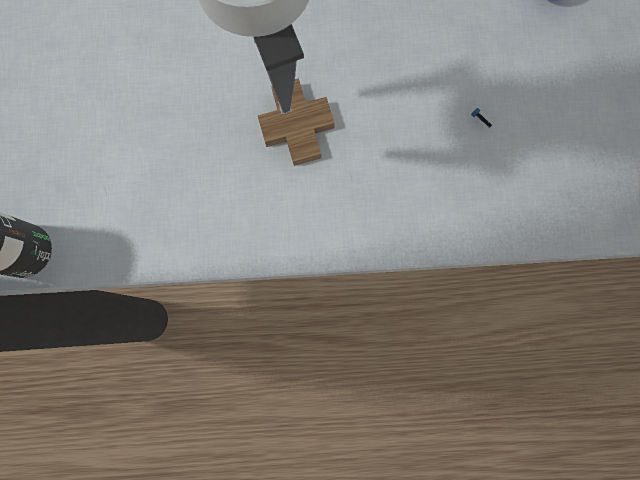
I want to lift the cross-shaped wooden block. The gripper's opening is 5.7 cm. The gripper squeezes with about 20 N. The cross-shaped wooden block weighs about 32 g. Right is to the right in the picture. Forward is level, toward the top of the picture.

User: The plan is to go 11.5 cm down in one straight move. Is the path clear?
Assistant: No.
